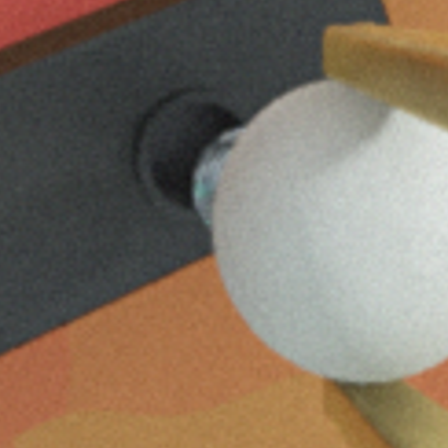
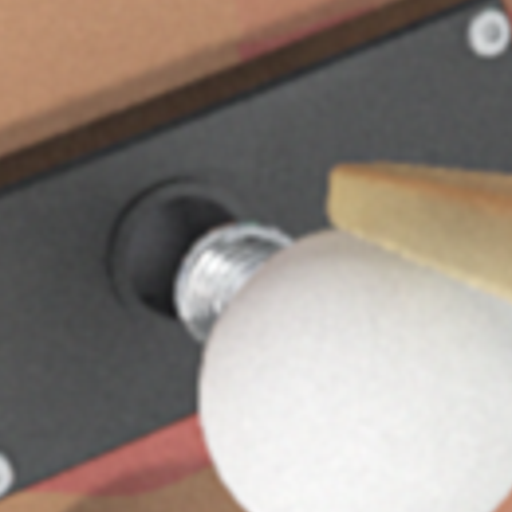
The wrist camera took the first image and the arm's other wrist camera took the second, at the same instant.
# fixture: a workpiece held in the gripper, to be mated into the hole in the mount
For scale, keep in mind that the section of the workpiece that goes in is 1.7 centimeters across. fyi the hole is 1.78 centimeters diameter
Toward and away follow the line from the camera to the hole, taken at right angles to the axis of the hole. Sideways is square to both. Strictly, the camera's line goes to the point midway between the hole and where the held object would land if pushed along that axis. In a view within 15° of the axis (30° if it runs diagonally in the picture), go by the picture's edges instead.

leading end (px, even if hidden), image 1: (242, 184)
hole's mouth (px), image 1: (200, 156)
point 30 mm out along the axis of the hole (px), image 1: (273, 203)
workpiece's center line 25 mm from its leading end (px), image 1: (312, 208)
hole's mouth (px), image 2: (187, 258)
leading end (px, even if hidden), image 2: (237, 283)
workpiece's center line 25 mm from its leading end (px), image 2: (319, 350)
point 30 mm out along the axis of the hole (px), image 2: (275, 303)
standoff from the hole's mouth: 18 mm
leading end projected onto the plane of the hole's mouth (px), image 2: (187, 257)
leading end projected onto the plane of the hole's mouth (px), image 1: (201, 157)
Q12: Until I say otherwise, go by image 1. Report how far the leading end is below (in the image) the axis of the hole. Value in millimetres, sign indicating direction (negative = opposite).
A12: 0
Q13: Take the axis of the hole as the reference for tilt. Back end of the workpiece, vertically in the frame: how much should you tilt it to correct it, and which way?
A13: 7°, down
